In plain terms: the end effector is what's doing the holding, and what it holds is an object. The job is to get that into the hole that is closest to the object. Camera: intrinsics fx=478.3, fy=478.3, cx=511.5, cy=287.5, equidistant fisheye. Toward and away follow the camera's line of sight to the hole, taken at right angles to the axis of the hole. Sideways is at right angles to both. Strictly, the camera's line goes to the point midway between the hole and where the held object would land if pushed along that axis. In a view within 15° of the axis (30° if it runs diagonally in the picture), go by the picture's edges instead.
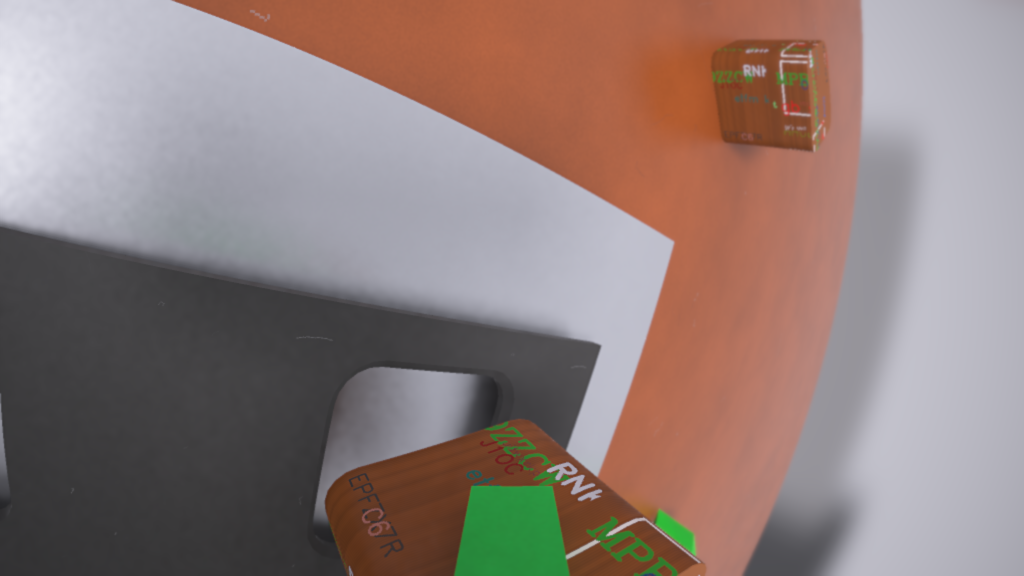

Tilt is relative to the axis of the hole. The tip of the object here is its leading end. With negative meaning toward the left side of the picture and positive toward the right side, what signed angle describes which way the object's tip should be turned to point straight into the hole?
-10°
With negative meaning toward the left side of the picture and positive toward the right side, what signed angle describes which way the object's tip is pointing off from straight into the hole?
+10°
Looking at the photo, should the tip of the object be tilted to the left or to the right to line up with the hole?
To the left.
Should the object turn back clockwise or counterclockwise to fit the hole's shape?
clockwise
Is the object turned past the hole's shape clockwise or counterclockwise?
counterclockwise
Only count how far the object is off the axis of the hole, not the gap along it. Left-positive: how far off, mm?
5 mm
